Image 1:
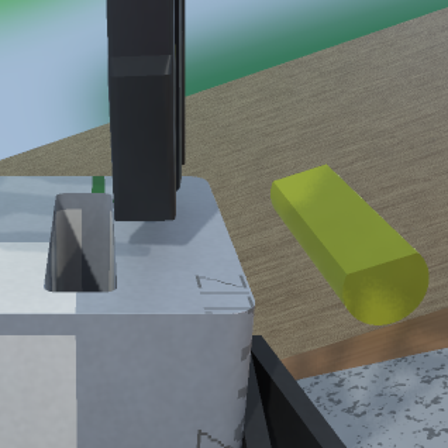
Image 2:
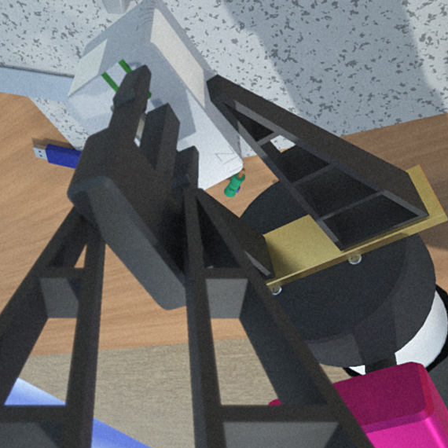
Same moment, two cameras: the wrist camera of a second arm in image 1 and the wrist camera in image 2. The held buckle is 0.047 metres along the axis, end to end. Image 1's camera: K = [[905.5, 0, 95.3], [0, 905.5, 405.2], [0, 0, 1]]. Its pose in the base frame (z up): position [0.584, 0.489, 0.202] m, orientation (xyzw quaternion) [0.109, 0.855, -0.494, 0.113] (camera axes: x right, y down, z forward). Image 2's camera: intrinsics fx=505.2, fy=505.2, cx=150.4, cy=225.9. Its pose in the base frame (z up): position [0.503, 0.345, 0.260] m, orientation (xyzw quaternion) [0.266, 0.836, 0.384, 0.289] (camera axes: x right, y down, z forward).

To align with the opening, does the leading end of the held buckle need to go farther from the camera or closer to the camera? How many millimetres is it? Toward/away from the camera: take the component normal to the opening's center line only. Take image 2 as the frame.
Farther, 10.3 mm
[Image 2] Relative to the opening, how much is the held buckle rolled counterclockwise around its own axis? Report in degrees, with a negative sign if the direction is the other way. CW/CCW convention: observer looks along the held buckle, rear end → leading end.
-7.1
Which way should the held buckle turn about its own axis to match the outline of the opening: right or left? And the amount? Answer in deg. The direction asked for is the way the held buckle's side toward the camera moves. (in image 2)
Left, 7.1°
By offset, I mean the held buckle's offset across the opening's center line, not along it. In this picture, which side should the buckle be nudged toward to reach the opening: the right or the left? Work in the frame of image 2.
It should be nudged toward the left.
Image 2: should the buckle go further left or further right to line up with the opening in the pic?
further left
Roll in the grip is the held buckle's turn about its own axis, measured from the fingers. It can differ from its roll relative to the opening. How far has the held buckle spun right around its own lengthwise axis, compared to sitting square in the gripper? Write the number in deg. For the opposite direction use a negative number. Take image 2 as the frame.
-31.1
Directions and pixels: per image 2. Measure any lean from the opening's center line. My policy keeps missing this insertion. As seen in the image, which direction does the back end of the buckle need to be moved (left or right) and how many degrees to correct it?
Right, 3.7 degrees
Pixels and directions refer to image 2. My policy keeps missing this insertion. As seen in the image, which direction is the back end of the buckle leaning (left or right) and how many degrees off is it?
Left, 3.7 degrees
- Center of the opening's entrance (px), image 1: (82, 235)
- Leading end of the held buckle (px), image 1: (153, 187)
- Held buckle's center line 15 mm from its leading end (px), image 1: (151, 39)
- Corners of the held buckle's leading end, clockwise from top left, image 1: (137, 160), (185, 159), (174, 220), (113, 221)
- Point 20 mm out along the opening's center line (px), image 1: (80, 28)
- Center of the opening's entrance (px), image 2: (156, 143)
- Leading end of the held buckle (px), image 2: (164, 116)
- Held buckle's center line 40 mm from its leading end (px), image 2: (142, 229)
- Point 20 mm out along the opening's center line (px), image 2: (152, 192)
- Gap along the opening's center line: 3.2 mm
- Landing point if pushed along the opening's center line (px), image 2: (164, 109)
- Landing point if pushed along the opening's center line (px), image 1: (152, 215)
